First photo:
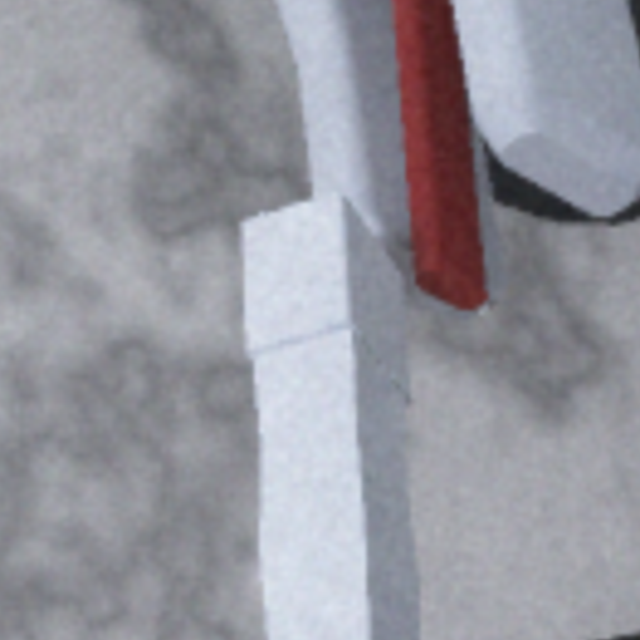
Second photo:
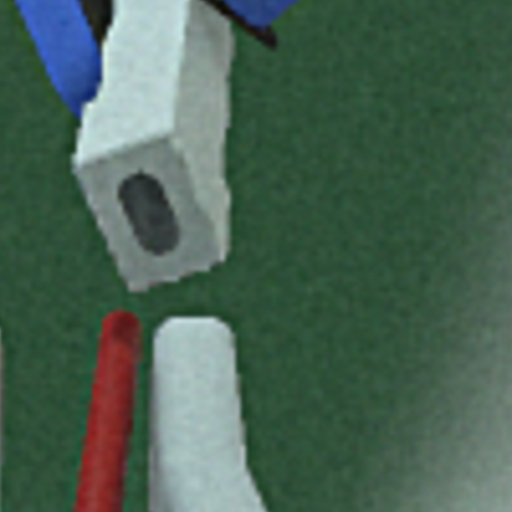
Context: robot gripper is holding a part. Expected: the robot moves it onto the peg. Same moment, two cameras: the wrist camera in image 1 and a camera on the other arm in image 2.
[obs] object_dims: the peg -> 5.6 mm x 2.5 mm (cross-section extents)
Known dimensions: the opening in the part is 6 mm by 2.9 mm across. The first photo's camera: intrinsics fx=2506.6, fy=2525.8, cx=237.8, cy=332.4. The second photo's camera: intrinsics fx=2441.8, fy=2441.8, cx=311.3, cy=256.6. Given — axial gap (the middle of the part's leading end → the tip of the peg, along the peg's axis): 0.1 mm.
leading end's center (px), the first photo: (322,246)
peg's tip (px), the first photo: (451,290)
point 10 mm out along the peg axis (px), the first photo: (463,422)
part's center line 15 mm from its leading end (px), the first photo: (334,452)
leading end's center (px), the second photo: (150,214)
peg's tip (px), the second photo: (120,348)
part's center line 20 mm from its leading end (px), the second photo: (164,95)
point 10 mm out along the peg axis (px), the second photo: (130,280)
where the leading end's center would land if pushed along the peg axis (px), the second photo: (149,215)
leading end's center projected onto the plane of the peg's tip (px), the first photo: (322,244)
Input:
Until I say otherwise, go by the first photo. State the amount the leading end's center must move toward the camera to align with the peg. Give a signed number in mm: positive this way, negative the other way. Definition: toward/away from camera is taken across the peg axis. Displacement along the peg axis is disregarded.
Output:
-6
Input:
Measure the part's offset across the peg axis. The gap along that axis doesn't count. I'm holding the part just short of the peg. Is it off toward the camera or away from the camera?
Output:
It's off toward the camera.
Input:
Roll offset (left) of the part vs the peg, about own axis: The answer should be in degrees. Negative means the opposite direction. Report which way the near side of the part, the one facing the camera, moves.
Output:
-24
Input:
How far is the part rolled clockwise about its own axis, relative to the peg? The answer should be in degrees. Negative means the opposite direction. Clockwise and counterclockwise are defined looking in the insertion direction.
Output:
24
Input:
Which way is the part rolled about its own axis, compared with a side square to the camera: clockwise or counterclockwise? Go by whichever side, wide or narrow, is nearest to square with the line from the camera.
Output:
counterclockwise
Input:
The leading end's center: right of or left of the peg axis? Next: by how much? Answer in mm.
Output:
8 mm left
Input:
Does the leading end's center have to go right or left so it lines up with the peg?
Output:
right
